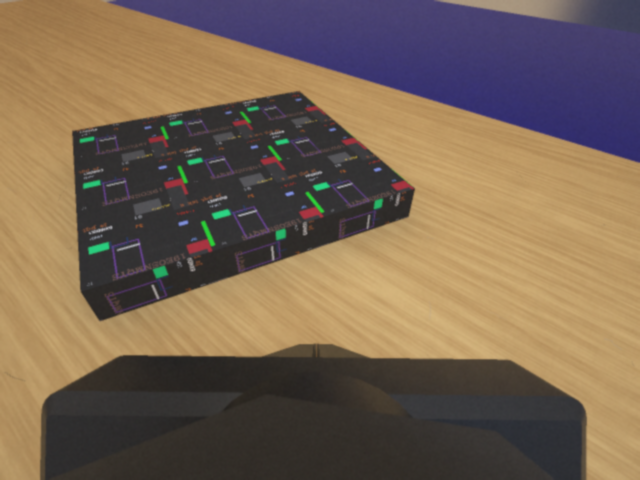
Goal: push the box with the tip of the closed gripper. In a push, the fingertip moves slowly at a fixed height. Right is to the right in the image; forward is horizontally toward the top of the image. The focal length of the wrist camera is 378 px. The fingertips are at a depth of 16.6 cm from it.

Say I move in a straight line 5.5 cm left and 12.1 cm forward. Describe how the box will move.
It slides along with almost no turn.

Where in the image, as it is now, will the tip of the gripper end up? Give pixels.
(236, 191)

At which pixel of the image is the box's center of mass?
(229, 171)
